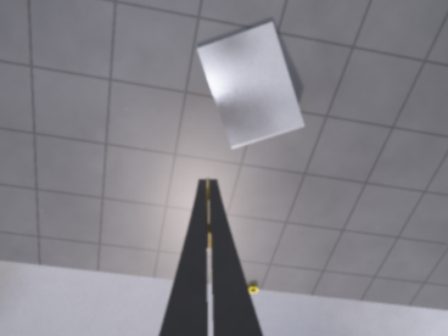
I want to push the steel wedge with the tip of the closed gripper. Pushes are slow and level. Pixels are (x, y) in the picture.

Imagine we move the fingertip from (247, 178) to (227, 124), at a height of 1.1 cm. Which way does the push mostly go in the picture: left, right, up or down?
up

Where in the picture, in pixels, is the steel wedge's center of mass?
(254, 97)

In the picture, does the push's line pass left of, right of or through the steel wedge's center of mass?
Left of it

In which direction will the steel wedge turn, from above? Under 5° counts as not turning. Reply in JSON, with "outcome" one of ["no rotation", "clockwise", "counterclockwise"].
{"outcome": "clockwise"}
